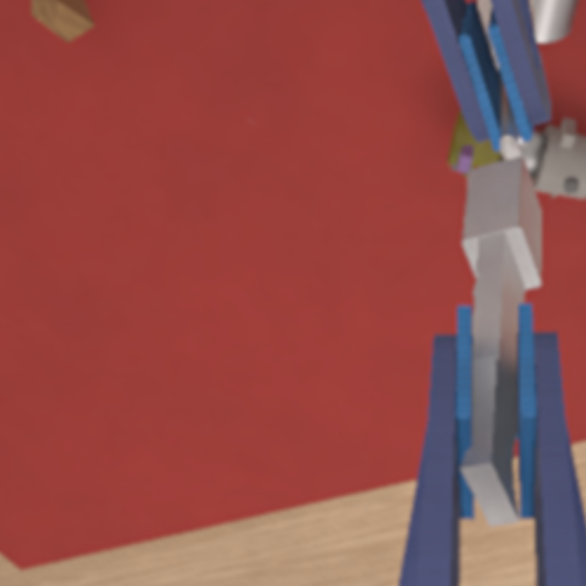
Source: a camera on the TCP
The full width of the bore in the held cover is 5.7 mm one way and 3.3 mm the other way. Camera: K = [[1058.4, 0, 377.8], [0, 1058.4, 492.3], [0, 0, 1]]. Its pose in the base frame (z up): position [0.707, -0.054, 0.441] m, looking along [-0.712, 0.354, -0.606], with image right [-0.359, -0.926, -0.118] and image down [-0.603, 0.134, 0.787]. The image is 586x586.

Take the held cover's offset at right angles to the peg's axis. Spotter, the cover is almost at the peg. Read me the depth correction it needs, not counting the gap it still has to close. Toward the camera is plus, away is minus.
-1.4 mm
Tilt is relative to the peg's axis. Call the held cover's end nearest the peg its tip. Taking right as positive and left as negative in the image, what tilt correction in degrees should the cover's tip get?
-3°
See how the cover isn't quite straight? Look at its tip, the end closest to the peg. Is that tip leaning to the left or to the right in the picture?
Right
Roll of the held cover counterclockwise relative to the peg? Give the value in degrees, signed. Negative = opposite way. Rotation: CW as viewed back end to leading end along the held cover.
+1
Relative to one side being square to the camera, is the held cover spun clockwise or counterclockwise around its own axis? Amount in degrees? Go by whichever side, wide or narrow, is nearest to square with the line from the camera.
Counterclockwise, 19 degrees
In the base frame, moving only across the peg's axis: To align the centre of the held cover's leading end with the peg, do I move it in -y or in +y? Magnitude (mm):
-y, 0.4 mm
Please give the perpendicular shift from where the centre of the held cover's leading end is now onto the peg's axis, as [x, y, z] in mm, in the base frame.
[-1.6, -0.4, 0.0]
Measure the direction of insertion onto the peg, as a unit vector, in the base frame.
[-0.01, 0.06, -1.00]
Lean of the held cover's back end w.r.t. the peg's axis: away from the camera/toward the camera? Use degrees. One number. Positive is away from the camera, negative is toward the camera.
+1
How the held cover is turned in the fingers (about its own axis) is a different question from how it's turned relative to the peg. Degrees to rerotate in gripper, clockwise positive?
+16°
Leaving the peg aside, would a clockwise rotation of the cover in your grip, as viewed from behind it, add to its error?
No
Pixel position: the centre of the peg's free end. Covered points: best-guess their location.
(510, 152)
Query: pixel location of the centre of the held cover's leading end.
(505, 191)
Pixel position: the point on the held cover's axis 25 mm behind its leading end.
(499, 307)
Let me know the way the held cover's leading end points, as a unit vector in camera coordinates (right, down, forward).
[0.10, -0.79, 0.61]
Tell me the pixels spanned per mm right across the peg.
6.5
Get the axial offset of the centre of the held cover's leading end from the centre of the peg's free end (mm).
12.3 mm
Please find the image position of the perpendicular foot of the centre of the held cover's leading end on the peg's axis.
(511, 199)
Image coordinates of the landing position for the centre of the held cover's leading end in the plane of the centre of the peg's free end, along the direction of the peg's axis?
(504, 144)
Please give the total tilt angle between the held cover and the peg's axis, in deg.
3 degrees
